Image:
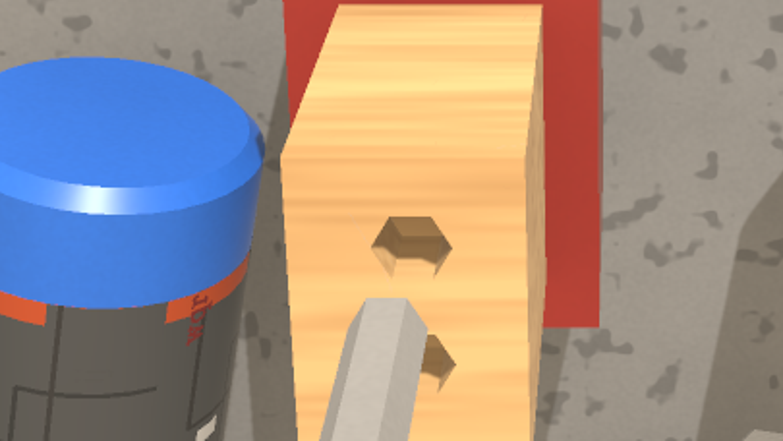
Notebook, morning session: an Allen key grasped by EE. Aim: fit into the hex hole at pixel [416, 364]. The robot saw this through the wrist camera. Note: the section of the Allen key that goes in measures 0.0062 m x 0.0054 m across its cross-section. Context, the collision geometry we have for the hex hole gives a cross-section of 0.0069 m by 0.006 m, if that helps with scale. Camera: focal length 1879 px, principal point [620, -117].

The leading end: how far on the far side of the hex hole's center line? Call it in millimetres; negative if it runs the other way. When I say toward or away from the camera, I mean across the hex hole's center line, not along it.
-11
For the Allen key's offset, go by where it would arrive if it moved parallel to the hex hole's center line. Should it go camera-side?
No.
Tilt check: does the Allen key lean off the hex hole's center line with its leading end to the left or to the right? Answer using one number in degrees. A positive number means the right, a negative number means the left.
0
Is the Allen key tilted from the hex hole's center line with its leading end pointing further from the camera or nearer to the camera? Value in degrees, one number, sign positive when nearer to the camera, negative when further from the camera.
0
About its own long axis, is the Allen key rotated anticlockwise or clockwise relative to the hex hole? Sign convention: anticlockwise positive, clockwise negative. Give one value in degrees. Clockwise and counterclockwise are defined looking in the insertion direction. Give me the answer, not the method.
0
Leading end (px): [388, 326]
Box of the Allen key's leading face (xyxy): [350, 295, 426, 356]
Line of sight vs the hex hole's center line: 33 deg
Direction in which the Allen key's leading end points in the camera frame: [0.00, -0.31, 0.95]
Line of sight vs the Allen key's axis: 32 deg
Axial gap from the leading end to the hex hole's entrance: 12 mm
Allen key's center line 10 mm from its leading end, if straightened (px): [372, 400]
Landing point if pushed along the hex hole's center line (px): [405, 249]
